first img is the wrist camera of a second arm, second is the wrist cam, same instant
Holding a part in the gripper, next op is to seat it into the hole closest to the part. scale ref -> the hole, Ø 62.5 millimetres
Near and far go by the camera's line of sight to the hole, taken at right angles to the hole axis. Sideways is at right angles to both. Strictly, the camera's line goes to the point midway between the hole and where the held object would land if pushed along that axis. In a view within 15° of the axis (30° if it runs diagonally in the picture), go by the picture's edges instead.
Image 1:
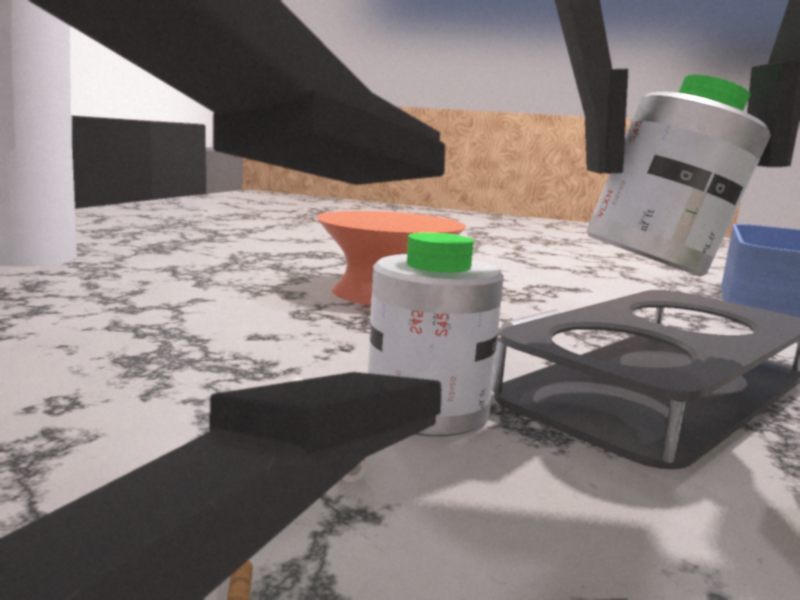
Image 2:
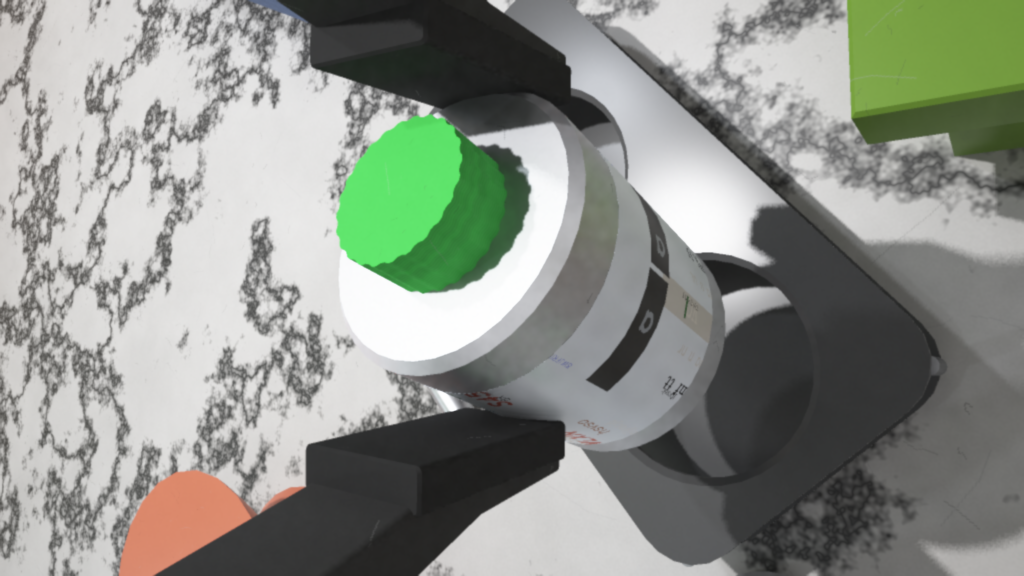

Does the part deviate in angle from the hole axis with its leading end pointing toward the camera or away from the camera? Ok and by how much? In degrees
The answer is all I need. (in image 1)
Toward, 8.2°

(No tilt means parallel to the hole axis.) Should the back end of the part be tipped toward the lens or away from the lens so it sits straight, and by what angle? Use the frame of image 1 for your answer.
Toward the lens, 8.2°

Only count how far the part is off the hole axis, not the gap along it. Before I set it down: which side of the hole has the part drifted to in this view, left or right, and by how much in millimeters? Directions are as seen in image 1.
Right, 3.6 millimeters

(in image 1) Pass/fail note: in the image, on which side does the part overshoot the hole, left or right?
Right

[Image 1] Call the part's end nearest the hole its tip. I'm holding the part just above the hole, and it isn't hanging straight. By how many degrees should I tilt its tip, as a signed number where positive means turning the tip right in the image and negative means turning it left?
13.8°

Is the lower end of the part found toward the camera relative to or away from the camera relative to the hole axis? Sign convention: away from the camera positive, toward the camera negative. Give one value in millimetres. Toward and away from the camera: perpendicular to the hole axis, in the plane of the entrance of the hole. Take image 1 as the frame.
7.3

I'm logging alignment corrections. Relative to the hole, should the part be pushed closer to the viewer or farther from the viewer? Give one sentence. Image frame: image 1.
It should be pushed closer to the viewer.
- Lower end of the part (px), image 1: [642, 256]
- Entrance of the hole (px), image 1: [620, 342]
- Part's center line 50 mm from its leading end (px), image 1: [688, 150]
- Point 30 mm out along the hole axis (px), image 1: [630, 279]
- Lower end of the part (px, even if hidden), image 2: [617, 339]
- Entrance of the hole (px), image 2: [697, 366]
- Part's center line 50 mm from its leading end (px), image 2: [498, 258]
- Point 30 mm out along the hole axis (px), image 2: [654, 365]
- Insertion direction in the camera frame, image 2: [0.57, 0.10, 0.82]
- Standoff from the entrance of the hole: 40.1 mm
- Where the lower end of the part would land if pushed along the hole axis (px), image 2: [679, 345]
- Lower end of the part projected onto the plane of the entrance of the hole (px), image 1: [629, 339]

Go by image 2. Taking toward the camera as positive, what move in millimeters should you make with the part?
5.6 mm
